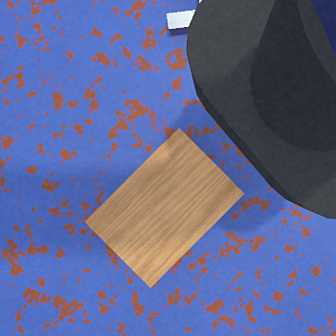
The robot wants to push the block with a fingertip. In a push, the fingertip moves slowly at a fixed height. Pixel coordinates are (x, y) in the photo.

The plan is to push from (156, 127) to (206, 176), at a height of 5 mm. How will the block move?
It slides, and turns clockwise by about 40° (seen from above).
